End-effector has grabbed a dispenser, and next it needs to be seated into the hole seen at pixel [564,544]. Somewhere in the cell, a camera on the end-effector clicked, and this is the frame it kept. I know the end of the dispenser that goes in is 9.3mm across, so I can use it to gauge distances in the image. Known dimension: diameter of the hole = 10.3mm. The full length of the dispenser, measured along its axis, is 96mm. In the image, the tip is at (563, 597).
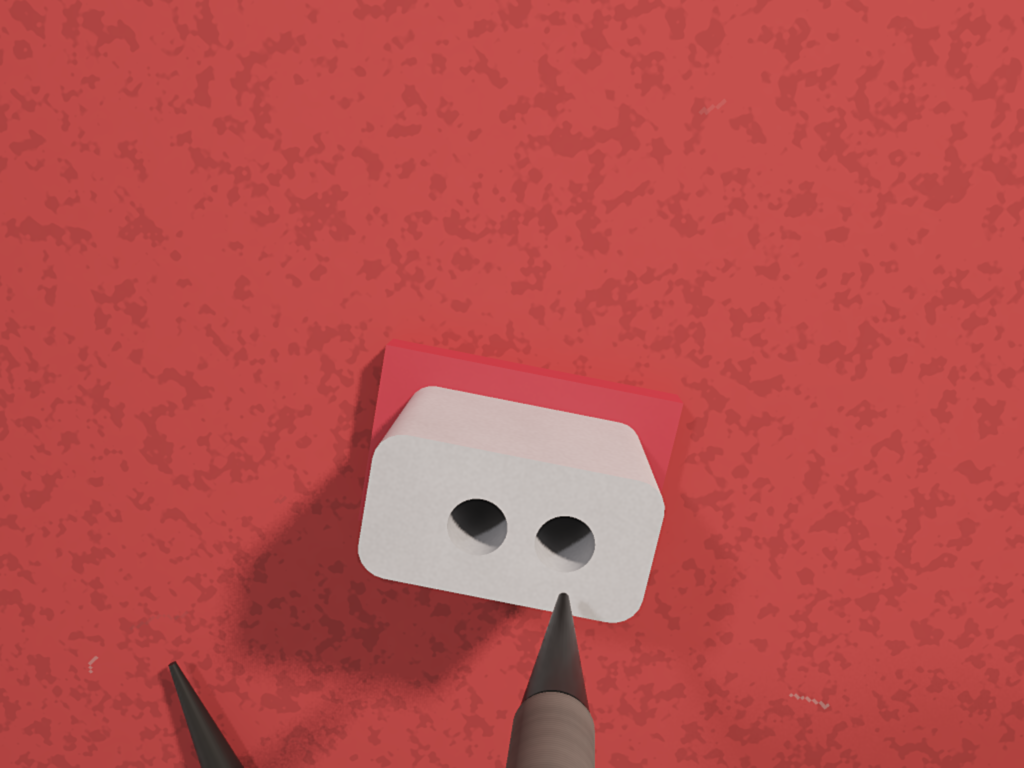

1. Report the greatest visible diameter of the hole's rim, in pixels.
61 px

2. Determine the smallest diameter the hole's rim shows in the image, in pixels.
56 px

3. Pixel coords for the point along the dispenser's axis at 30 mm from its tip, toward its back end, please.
(555, 708)

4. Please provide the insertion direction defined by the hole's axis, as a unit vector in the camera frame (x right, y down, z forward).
[0.04, -0.22, 0.98]

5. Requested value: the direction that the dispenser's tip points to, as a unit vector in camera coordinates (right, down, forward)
[0.10, -0.21, 0.97]

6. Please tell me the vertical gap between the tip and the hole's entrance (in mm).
6.5 mm

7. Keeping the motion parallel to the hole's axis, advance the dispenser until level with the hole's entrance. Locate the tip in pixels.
(562, 579)

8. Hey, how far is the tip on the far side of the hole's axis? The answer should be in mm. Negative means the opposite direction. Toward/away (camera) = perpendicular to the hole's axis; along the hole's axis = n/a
6.4

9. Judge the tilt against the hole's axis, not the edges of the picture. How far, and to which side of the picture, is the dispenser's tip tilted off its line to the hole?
3° to the right

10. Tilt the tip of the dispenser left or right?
Left

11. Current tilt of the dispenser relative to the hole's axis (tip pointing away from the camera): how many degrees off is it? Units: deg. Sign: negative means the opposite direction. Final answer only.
1

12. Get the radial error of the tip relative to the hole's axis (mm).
6.4 mm
